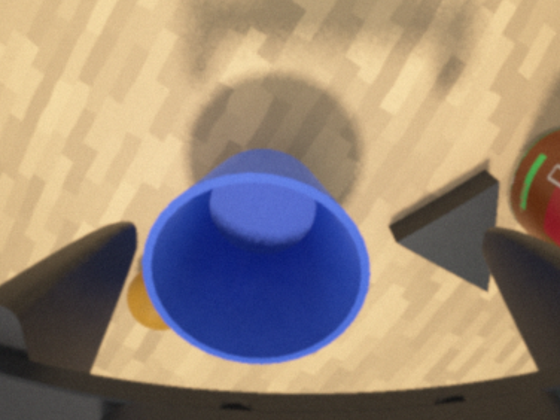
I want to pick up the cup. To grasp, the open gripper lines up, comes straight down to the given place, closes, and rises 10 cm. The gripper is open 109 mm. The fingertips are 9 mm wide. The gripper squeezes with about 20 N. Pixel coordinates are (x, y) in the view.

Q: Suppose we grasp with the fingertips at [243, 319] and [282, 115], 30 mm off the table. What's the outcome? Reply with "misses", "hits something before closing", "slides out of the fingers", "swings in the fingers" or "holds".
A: holds
